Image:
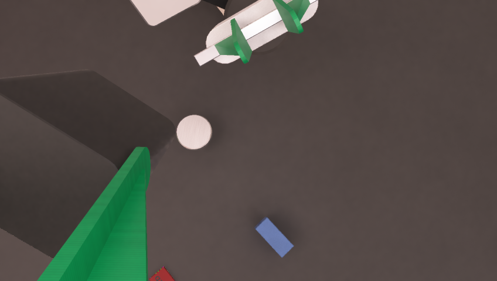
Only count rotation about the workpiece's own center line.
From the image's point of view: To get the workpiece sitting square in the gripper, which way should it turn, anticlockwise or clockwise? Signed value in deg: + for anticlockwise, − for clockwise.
+31
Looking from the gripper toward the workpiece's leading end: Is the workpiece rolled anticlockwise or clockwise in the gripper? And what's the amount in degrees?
clockwise, 31°
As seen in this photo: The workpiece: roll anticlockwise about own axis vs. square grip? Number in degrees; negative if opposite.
-31
